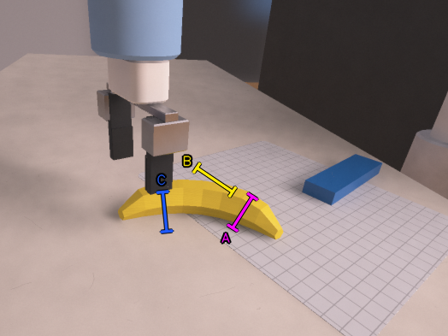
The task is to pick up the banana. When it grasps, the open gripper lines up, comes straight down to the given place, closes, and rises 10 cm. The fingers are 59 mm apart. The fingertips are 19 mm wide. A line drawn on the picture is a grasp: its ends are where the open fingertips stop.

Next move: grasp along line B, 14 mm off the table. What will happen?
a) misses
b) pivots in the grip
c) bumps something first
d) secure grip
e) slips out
c
